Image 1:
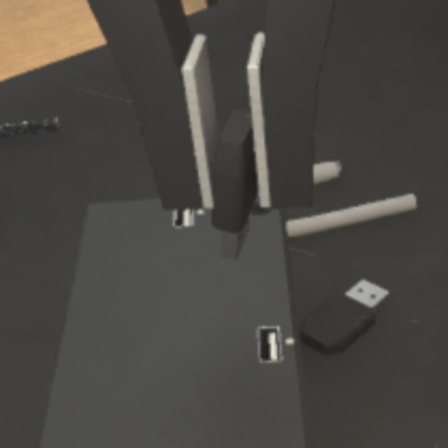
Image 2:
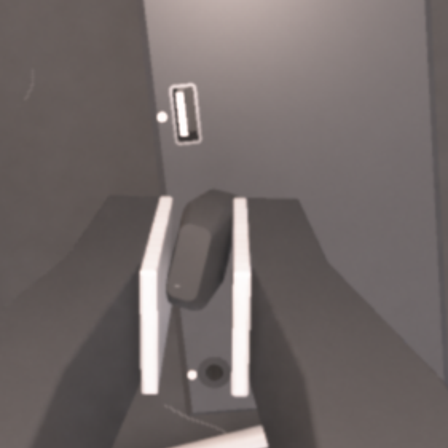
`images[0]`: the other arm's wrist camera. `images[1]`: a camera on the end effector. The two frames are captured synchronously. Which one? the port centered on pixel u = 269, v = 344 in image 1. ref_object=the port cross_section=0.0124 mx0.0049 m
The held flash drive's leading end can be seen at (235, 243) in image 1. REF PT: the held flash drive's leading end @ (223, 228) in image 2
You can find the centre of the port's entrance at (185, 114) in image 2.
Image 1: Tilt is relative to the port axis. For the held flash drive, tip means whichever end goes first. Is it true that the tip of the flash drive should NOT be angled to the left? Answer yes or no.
yes

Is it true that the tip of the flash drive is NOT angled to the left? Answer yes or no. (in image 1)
no

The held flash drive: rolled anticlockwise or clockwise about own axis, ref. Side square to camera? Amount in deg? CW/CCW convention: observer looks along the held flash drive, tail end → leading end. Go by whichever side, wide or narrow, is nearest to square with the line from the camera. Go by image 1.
Clockwise, 16.2 deg

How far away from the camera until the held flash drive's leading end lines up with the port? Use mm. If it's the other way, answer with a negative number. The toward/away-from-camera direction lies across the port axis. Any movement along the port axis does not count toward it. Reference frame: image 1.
-21.7

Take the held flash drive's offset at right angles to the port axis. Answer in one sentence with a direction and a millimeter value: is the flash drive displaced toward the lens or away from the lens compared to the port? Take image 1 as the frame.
It is displaced 21.7 mm away from the lens.

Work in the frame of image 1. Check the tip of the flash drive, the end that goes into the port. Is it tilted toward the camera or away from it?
Away from it

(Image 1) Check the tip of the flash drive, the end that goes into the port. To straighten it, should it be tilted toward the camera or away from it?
Toward the camera

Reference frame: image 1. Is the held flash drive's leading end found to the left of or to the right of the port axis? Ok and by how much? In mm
Left, 5.7 mm

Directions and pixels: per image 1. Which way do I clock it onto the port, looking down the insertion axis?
Counterclockwise

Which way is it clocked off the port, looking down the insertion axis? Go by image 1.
Clockwise

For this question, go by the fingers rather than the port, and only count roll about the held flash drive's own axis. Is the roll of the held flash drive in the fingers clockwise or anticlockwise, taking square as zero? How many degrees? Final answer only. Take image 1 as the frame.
Clockwise, 13.1 deg
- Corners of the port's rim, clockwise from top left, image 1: (258, 328), (277, 327), (280, 360), (261, 361)
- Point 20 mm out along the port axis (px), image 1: (263, 282)
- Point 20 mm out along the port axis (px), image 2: (178, 132)
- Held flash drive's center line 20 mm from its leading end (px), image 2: (206, 245)
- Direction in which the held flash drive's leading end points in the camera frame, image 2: [0.17, -0.02, 0.99]
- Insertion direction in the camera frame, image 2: [0.03, -0.19, 0.98]
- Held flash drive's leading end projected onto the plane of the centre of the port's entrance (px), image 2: (224, 204)
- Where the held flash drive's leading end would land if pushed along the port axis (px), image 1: (241, 292)

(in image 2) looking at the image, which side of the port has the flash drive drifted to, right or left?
right

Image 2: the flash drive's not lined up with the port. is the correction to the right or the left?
to the left

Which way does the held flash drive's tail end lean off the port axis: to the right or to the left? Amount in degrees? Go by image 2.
Left, 8.1 deg

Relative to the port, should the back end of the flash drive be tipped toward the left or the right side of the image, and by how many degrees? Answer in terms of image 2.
Toward the right side, 8.1 degrees
